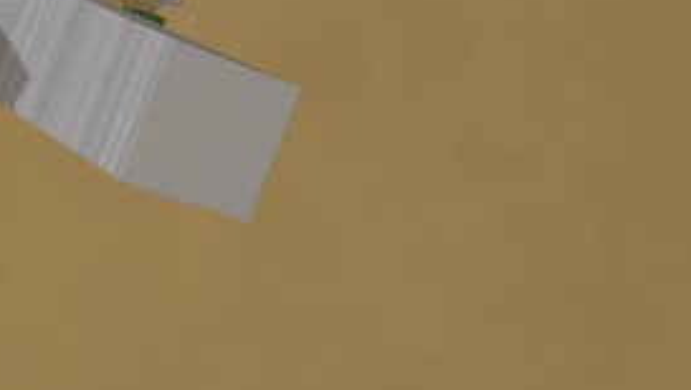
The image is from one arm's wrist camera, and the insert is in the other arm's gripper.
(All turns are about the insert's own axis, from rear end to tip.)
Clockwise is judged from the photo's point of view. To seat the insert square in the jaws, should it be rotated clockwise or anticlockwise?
Anticlockwise

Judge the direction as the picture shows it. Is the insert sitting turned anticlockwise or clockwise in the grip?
Clockwise

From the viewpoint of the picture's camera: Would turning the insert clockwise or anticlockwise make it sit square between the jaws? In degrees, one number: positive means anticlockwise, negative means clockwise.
14.1
